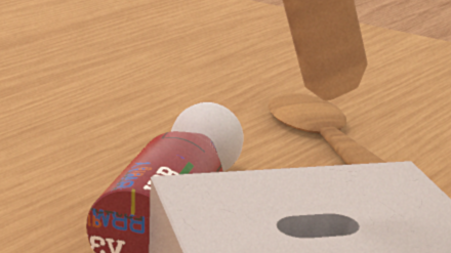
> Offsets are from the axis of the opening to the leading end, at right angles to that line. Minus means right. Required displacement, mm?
1.3 mm

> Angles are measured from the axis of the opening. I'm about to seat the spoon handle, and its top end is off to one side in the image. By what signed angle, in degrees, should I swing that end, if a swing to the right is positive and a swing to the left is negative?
18°

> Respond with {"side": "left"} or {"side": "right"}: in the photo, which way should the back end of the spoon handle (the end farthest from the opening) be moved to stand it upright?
{"side": "right"}

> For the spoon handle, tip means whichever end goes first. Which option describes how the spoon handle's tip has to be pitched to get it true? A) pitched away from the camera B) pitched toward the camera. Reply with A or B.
B

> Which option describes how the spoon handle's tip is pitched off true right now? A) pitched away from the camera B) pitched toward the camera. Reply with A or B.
A

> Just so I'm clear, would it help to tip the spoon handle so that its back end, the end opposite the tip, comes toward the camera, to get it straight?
No

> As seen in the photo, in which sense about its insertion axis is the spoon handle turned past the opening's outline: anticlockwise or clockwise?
anticlockwise

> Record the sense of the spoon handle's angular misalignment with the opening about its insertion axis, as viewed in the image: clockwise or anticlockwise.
anticlockwise

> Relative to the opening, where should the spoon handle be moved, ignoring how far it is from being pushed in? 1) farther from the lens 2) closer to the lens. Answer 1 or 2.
2

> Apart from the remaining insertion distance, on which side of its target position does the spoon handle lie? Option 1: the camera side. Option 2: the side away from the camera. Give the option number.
2

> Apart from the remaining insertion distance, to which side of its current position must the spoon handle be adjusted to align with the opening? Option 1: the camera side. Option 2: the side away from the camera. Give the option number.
1
